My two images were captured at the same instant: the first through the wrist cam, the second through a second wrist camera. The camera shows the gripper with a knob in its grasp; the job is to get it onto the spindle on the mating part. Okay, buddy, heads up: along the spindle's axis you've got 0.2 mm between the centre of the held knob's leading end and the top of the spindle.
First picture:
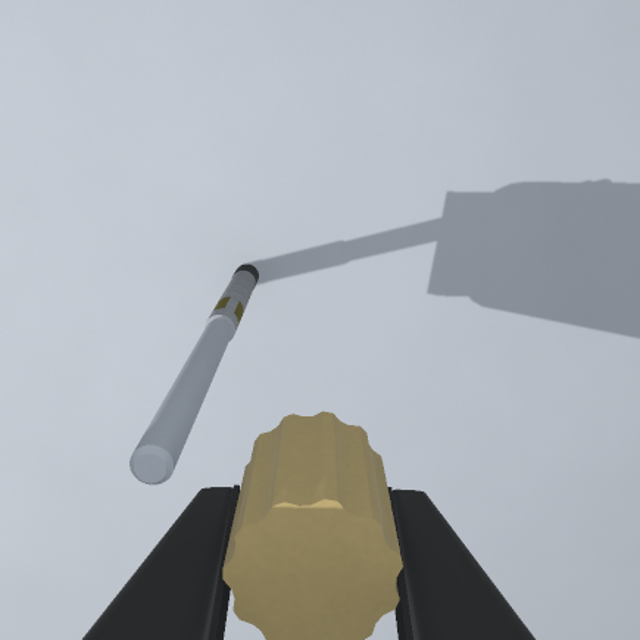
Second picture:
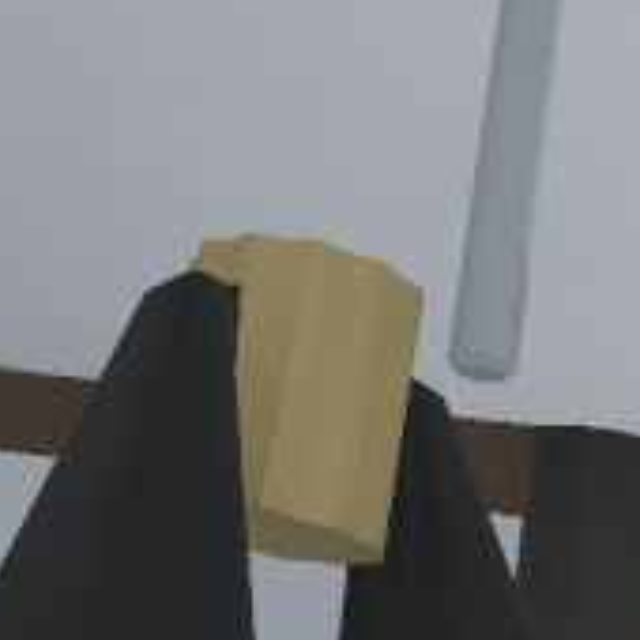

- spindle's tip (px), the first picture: (150, 468)
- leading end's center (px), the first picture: (314, 474)
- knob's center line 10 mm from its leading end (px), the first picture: (313, 527)
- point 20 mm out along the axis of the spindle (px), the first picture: (89, 589)
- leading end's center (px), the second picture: (307, 281)
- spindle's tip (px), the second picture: (480, 374)
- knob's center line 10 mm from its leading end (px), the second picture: (279, 420)
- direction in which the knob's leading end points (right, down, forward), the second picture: [0.19, -0.87, 0.45]
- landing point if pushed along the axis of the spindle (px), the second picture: (307, 279)
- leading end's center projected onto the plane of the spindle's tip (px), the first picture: (314, 473)
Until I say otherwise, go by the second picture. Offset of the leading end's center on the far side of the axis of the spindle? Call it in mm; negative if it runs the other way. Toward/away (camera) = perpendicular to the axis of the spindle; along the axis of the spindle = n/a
-14.5
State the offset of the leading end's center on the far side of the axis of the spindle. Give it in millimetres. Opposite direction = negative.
-14.5
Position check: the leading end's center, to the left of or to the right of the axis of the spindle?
left
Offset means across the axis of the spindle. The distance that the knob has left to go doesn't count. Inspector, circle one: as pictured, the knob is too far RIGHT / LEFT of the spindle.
Left
